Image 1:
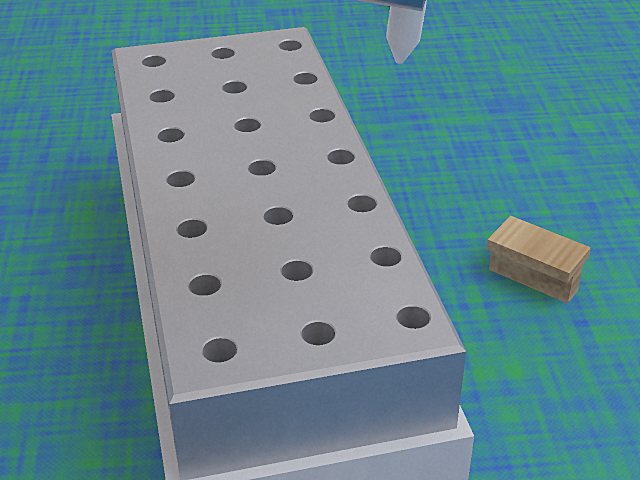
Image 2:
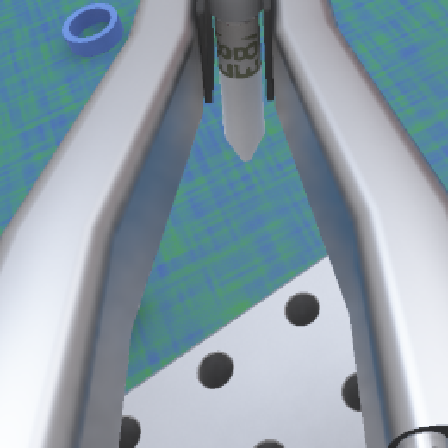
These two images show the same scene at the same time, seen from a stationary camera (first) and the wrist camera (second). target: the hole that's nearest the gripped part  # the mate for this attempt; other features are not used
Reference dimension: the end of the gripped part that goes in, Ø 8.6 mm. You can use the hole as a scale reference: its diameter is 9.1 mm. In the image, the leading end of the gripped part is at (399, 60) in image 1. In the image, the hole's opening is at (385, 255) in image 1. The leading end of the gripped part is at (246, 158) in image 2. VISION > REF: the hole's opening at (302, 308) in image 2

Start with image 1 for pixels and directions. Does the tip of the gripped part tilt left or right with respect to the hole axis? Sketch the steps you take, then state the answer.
Tip at (399, 60)
10 mm back along its center line: (404, 29)
If it were straight, that would be at (401, 25)
The difference has a component of 3.2 px right
At about 4.02 px/mm, that's 3.2 / 4.02 = 0.8 mm
Its back end leans asin(0.8 / 10) = 5° that way, so its tip points left
Final answer: Left
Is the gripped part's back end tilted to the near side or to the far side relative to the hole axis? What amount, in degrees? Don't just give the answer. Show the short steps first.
If it were straight, the gripped part would be seen about 61° from end-on
It's seen about 50° from end-on
Its back end leans 61 - 50 = 11° to the near side, so its tip points to the far side
Final answer: Near side, 11°
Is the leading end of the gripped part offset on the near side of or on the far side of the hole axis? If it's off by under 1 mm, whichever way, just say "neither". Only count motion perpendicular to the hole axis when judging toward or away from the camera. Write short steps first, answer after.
Image 1: tip at (399, 60), hole at (385, 255)
Image 2: tip at (246, 158), hole at (302, 308)
Let g be the gap along the axis, d the offset away from image 1's camera, and s the offset to the right in image 1
s ≈ 1.1 mm
In image 1 it looks 50.1 mm out along the axis: 0.77 g + 0.64 d = 50.1
In image 2 it looks -0.5 mm across the axis (right is positive): -1.0 d + 0.06 s = -0.5
Solving: g = 64.6 mm, d = 0.6 mm
Final answer: neither
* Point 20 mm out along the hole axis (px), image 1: (388, 201)
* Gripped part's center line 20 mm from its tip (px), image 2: (241, 87)
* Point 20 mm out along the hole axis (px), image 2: (288, 269)
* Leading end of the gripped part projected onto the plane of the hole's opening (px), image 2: (299, 305)
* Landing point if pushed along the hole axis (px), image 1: (389, 254)
